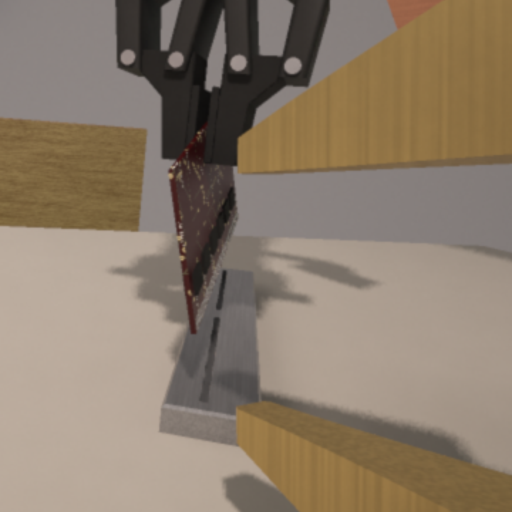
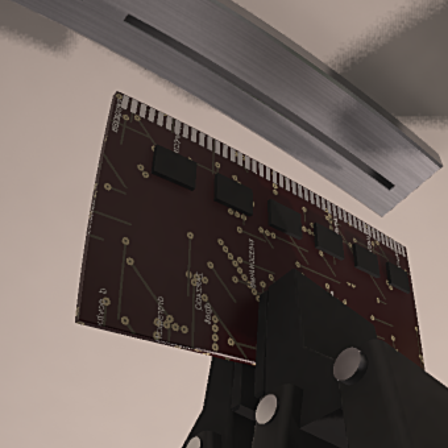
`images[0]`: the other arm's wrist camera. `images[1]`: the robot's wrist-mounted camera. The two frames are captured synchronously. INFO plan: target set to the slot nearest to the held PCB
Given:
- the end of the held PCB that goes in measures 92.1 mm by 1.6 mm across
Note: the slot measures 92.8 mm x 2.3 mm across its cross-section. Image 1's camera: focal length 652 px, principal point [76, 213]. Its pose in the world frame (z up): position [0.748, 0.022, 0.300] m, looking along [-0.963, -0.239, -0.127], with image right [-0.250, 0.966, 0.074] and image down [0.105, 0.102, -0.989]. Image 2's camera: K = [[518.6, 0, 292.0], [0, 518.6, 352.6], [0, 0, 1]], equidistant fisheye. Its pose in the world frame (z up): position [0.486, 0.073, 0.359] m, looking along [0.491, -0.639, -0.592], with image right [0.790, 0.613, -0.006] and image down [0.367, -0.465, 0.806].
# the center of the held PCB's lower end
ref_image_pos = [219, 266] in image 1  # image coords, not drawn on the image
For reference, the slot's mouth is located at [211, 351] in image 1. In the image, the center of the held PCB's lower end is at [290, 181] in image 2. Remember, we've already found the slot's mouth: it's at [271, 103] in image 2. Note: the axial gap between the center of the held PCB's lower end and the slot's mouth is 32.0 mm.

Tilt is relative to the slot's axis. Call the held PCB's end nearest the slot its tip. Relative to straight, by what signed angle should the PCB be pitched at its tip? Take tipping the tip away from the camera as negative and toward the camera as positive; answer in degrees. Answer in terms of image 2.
-17°
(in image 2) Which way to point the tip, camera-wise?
Away from the camera.
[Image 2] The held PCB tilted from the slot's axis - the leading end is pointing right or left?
Left
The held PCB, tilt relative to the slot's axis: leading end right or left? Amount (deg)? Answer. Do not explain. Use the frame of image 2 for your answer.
4° left
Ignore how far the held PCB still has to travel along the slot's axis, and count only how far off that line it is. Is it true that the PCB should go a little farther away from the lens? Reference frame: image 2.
No
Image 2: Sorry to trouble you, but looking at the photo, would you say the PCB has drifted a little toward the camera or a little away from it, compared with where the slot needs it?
away
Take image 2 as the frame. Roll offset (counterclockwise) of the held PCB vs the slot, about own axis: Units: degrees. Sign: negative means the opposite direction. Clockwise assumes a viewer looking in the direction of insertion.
-6
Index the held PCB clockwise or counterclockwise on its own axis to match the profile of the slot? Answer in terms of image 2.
Counterclockwise
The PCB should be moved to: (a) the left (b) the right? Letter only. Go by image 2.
a
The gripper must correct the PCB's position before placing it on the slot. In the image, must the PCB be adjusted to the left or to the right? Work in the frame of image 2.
To the left
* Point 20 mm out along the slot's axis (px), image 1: [217, 296]
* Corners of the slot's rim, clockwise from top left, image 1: [214, 318], [219, 318], [207, 400], [199, 399]
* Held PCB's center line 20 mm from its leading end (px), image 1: [212, 209]
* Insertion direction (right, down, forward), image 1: [-0.07, 0.99, 0.13]
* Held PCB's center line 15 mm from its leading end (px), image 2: [294, 235]
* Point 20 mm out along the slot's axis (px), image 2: [268, 139]
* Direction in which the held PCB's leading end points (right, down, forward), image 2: [-0.05, -0.94, 0.33]
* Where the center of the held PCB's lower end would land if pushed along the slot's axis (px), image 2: [291, 118]
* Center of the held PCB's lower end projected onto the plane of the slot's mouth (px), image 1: [209, 357]
